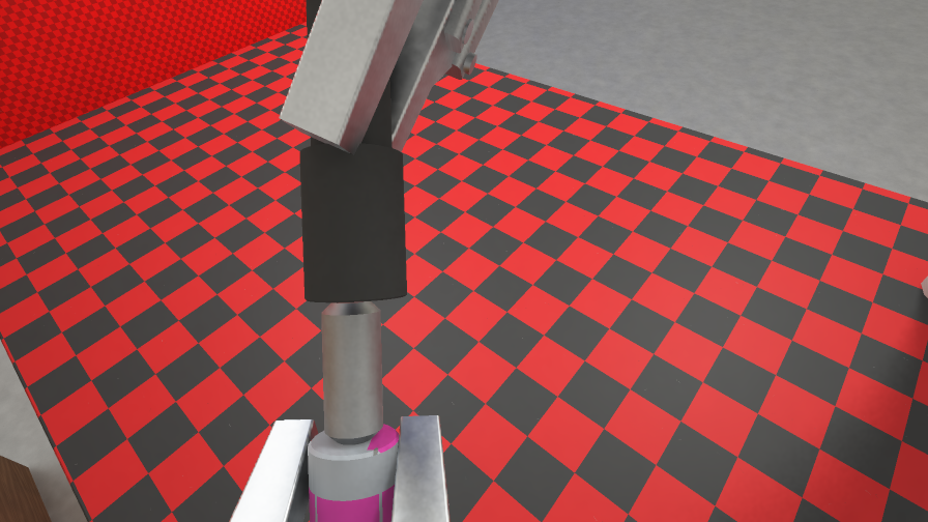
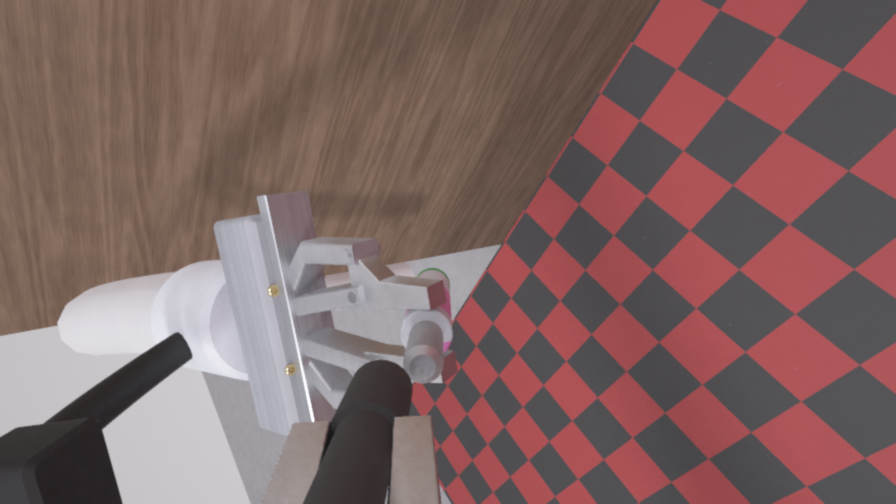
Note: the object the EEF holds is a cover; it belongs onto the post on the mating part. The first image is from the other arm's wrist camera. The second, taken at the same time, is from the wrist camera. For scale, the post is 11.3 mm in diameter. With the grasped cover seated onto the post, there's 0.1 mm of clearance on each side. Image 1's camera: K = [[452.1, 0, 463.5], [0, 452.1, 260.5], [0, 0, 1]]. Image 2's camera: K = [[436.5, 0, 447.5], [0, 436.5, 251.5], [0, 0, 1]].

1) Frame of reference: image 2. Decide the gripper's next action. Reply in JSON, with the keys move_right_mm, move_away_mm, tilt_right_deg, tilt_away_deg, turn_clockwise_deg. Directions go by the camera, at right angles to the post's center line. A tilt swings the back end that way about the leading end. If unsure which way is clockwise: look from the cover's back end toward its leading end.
{"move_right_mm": 9.6, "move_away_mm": -7.7, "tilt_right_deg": 0, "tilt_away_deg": 0, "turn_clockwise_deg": 0}
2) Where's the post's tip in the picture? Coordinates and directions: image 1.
(351, 301)
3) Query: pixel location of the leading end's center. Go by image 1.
(357, 297)
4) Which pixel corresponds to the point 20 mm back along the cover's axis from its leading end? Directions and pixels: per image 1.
(353, 179)
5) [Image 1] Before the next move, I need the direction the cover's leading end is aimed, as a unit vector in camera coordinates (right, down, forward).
[0.03, 1.00, 0.01]
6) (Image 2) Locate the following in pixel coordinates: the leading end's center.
(381, 389)
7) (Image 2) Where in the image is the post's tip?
(422, 367)
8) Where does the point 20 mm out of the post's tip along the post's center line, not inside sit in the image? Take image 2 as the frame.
(418, 402)
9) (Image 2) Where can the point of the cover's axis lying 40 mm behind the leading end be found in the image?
(350, 488)
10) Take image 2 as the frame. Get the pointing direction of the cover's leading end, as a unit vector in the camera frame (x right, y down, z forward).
[-0.01, -0.14, 0.99]
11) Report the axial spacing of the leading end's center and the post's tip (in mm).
1.8 mm
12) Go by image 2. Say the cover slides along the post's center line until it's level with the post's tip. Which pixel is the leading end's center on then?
(382, 386)
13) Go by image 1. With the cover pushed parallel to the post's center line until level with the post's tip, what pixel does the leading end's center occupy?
(357, 307)
